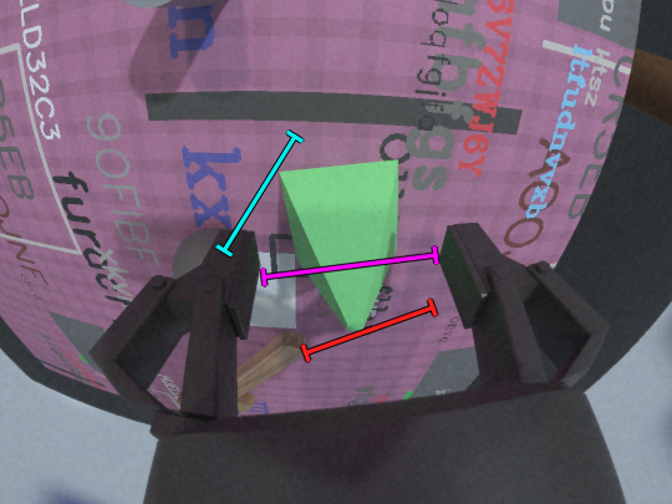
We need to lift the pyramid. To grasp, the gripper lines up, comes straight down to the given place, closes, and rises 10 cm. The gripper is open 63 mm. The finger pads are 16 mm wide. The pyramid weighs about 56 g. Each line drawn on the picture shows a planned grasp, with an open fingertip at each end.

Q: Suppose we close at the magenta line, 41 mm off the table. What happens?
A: It's held firmly, and lifts cleanly.
